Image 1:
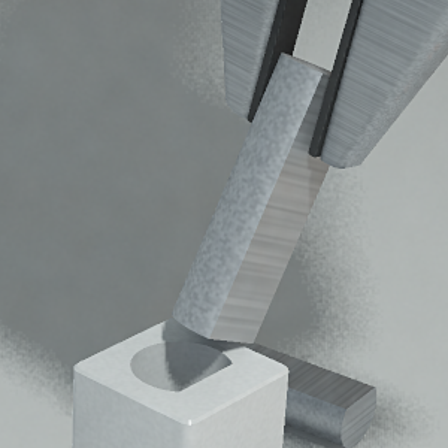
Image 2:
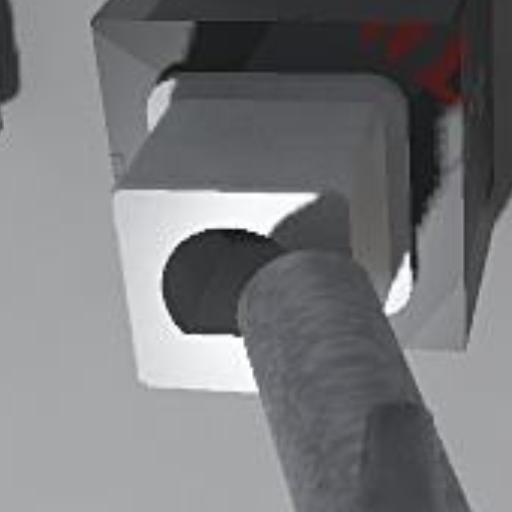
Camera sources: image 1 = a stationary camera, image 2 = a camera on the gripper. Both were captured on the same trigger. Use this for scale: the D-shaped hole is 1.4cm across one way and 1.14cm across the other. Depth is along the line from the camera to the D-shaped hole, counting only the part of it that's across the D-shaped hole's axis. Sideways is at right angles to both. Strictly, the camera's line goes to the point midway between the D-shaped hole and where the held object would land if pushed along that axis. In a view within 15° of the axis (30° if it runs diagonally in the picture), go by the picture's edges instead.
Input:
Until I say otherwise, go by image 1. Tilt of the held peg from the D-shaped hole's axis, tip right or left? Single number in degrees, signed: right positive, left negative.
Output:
-19
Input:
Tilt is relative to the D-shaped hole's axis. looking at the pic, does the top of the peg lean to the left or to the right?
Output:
right
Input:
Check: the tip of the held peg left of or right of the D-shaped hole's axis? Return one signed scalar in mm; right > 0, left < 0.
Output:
4.0
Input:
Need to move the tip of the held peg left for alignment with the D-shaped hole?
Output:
Yes
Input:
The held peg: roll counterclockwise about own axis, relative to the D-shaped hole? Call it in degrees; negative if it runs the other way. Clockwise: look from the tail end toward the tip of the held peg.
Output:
-3
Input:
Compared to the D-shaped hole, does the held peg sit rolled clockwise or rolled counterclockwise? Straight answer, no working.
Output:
Clockwise
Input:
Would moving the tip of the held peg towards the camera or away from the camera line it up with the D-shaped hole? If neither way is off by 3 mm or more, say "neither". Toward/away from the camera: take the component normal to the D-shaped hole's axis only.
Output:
Towards
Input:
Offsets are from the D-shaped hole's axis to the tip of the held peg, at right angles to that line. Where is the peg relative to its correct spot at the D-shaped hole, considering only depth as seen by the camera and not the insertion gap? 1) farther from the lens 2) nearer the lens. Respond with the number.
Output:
1
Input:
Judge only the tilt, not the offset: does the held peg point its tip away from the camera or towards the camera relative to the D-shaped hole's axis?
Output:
Towards
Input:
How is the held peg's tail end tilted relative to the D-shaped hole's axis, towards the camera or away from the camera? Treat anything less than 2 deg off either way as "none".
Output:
Away
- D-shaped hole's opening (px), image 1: (182, 366)
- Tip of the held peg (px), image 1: (213, 330)
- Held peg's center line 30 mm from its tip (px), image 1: (299, 128)
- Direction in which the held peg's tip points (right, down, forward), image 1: [-0.39, 0.90, 0.19]
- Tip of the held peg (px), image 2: (306, 308)
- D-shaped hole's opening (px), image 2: (236, 295)
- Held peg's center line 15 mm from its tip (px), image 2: (345, 415)
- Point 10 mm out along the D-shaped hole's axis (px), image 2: (208, 355)
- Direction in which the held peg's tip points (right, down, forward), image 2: [-0.21, -0.61, 0.76]
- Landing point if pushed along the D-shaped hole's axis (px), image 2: (312, 292)
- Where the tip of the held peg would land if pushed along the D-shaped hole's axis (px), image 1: (212, 347)
